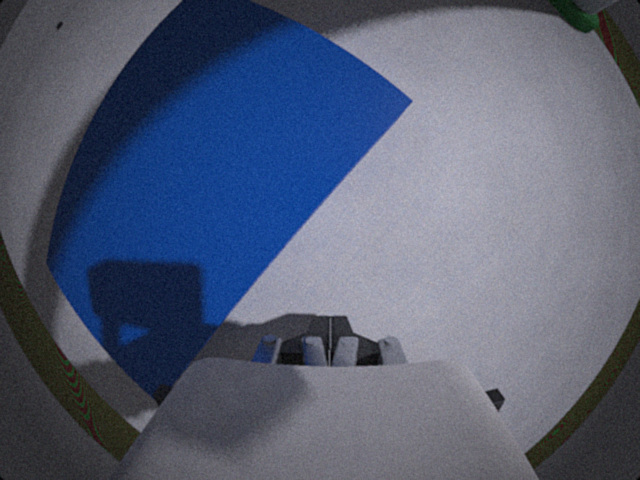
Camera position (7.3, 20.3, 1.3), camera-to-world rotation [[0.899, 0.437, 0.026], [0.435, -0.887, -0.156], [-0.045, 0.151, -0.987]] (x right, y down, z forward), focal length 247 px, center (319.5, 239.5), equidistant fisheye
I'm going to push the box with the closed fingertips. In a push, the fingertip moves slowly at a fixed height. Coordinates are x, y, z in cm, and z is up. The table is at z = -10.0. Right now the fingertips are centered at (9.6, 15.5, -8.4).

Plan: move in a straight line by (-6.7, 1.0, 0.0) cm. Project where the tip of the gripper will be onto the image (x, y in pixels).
(203, 240)

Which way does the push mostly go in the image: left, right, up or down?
left

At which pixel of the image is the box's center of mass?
(153, 200)

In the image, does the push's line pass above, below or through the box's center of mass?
Through it

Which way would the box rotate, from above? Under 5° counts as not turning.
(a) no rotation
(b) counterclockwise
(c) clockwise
a

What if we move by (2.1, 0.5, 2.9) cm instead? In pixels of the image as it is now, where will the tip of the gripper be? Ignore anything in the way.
(389, 376)

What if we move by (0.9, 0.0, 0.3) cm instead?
(349, 337)

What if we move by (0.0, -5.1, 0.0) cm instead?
(286, 397)

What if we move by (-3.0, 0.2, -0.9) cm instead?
(274, 288)
